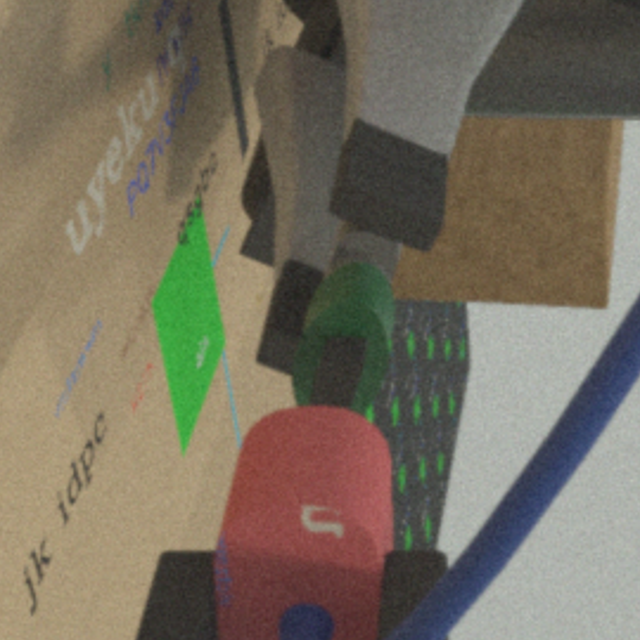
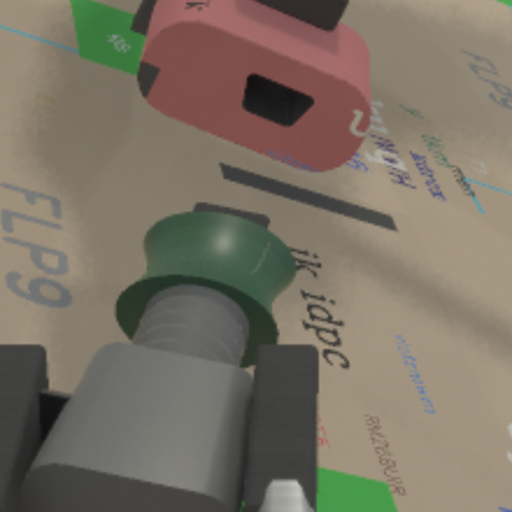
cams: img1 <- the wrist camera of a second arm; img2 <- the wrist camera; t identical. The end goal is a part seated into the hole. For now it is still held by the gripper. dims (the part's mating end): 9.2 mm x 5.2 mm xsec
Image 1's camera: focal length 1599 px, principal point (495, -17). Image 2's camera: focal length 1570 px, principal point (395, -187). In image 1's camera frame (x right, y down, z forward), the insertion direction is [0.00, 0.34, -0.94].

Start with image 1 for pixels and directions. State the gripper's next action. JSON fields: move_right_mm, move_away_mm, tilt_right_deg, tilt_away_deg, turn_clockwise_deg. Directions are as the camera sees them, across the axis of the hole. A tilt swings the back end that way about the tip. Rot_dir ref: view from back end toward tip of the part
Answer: {"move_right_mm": 1.1, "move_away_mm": -3.8, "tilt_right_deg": -1, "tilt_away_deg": -7, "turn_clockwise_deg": 17}
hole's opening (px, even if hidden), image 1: (323, 516)
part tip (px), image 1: (334, 389)
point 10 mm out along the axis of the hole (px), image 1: (333, 457)
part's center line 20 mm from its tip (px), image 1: (349, 321)
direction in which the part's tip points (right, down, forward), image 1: [0.00, 0.21, -0.98]
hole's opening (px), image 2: (274, 102)
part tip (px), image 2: (230, 226)
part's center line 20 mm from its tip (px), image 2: (195, 327)
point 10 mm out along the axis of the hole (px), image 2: (271, 142)
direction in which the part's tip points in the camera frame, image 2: [0.09, -0.29, 0.95]
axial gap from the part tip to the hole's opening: 28.4 mm
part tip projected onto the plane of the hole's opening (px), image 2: (245, 101)
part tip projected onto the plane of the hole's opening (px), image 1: (309, 544)
